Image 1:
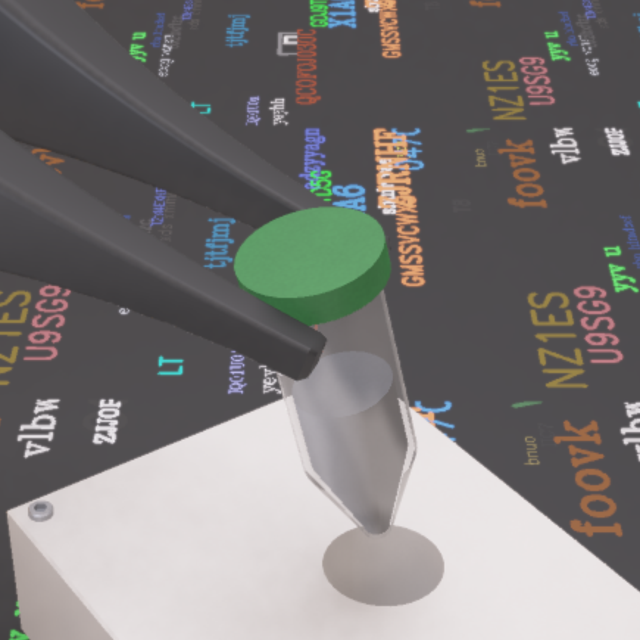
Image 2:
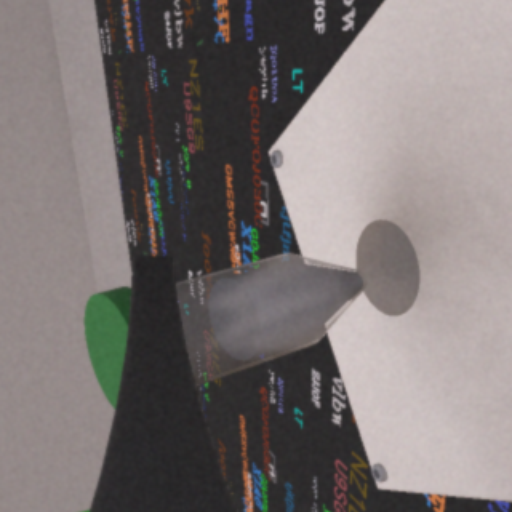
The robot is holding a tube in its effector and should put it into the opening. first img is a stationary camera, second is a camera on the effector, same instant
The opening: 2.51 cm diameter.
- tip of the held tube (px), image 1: [378, 528]
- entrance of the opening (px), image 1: [383, 564]
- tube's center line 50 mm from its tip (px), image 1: [330, 336]
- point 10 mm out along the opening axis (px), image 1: [384, 526]
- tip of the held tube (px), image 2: [357, 280]
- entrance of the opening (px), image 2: [385, 268]
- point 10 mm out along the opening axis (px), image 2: [350, 277]
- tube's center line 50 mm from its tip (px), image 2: [191, 332]
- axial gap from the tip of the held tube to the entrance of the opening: 9 mm
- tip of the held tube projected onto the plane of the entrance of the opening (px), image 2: [388, 273]
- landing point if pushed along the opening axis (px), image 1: [377, 561]

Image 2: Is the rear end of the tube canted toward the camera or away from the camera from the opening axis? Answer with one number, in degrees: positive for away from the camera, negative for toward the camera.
-12

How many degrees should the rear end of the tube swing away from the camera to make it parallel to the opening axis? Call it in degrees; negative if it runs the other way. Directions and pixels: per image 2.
12

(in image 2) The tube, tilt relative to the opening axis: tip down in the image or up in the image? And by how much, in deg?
up, 3 deg

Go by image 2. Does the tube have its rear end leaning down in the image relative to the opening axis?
yes

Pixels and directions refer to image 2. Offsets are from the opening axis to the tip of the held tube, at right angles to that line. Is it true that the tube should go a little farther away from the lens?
Yes

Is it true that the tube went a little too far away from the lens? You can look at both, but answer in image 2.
No
